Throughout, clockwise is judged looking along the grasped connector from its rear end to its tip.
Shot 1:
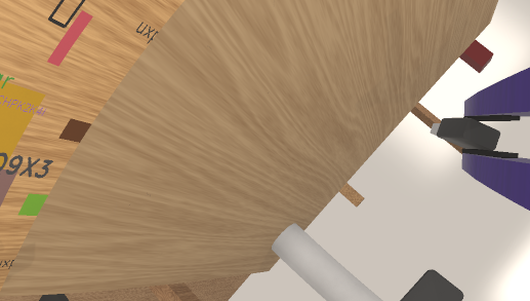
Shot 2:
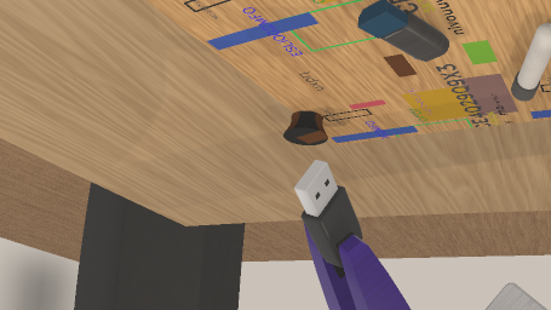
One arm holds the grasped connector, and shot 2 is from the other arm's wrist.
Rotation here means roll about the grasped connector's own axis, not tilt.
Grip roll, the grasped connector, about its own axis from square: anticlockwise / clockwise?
Clockwise
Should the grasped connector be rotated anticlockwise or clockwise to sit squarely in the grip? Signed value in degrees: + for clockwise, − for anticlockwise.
-19.1
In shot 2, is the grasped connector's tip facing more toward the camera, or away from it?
Toward
